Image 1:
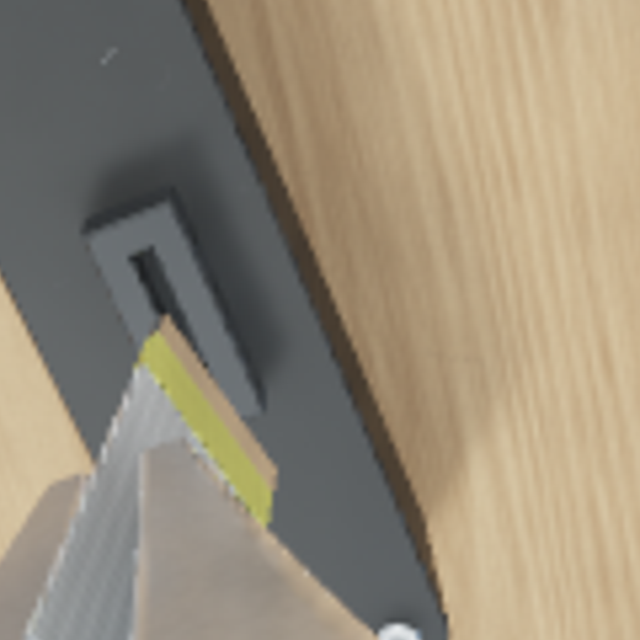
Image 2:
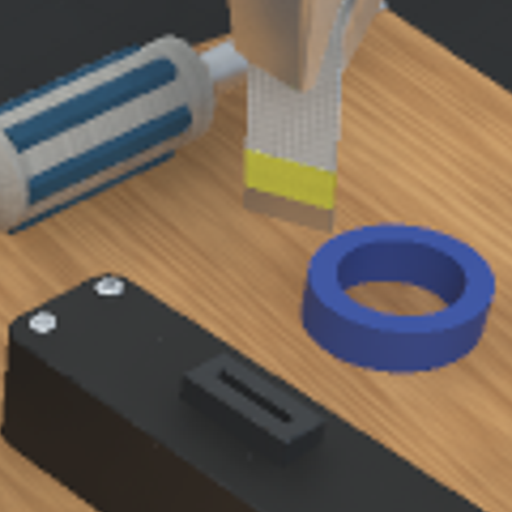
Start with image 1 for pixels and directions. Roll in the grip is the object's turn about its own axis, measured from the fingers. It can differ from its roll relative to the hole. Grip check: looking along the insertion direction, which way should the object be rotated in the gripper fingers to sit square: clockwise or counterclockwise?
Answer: Clockwise
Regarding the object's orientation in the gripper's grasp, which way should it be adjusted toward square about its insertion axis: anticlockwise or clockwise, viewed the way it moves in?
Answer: Clockwise
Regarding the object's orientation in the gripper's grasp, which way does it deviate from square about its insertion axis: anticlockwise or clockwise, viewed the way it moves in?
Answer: Anticlockwise
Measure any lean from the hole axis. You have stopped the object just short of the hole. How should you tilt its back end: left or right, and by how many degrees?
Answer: Right, 6°
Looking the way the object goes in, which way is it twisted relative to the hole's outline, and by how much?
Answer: Counterclockwise, 12°
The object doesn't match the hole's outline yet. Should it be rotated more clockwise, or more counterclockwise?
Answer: It should be rotated more clockwise.
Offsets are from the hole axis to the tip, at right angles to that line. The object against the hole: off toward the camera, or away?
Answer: toward the camera
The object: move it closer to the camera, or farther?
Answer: Farther
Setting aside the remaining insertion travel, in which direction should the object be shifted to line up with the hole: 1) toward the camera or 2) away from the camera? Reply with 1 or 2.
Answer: 2
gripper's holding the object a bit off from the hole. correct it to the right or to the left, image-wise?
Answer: to the left
